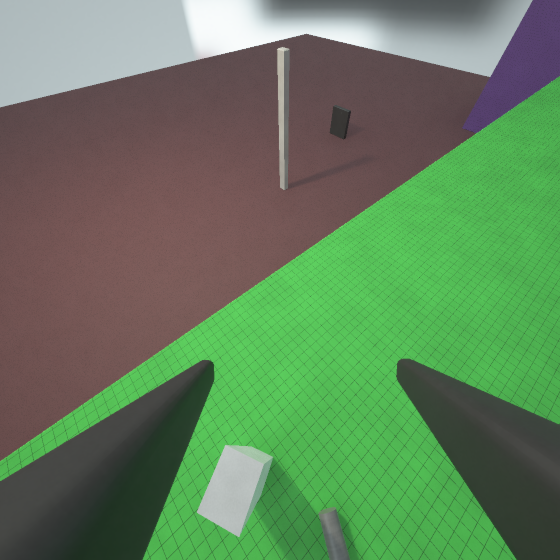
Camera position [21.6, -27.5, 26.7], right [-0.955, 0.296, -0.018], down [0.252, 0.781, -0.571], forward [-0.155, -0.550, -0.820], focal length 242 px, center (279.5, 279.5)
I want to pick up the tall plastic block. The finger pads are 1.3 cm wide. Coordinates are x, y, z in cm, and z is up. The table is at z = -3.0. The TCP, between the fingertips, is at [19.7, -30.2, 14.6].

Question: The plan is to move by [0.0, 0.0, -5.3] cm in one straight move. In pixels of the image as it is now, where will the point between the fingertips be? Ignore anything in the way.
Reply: [299, 391]

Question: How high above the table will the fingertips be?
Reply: 12.3 cm

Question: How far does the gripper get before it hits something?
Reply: All the way

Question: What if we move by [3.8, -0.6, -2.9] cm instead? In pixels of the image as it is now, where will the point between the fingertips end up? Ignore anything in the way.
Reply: [235, 394]

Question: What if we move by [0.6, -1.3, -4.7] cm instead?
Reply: [285, 372]

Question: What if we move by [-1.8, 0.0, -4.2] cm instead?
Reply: [327, 378]

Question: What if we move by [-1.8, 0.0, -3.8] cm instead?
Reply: [328, 377]

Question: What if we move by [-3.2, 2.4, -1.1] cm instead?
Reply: [383, 405]

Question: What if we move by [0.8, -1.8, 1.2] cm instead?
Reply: [276, 331]

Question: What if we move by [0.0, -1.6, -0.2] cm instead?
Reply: [293, 340]

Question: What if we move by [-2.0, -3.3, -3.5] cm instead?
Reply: [311, 328]
